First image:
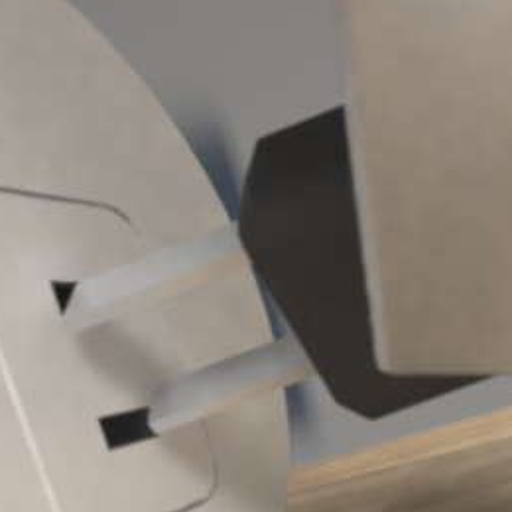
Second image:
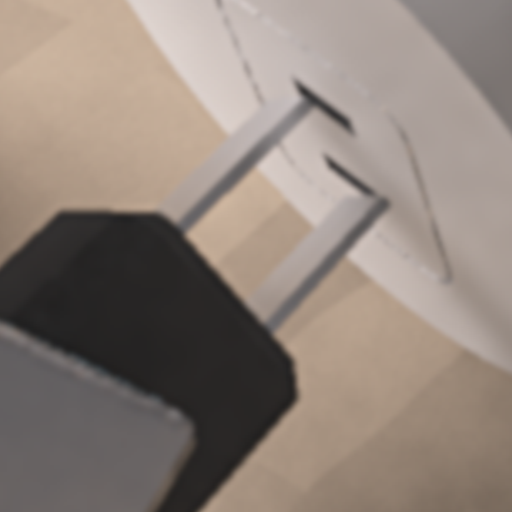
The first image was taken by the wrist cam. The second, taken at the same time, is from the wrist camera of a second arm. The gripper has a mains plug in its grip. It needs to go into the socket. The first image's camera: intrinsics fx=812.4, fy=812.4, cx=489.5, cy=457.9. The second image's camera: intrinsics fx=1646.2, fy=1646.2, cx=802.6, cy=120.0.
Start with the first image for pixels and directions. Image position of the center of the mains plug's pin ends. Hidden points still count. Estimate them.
[114, 362]
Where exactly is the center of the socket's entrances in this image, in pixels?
[107, 363]
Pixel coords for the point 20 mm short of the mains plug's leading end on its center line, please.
[307, 288]
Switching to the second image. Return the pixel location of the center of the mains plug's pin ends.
[332, 150]
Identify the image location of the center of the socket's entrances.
[338, 144]
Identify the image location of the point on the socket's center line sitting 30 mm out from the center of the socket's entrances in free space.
[86, 362]
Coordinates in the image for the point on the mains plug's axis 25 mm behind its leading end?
[148, 339]
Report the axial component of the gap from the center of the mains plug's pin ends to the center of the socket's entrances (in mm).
0.8 mm
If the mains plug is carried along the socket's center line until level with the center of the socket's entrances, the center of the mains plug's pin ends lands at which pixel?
[338, 145]
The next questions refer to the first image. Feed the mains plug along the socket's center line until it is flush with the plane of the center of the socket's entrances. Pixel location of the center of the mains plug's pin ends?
[108, 364]
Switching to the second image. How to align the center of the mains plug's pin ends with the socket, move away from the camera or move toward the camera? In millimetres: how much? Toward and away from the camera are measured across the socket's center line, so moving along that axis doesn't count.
Toward, 0.1 mm
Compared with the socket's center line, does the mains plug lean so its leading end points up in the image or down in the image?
Up
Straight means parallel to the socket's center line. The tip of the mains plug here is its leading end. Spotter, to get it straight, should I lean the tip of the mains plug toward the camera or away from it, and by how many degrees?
Toward the camera, 9°
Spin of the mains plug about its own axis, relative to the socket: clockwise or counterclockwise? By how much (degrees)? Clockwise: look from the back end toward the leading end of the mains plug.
Counterclockwise, 35°
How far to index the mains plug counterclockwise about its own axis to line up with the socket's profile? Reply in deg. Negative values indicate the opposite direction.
-35
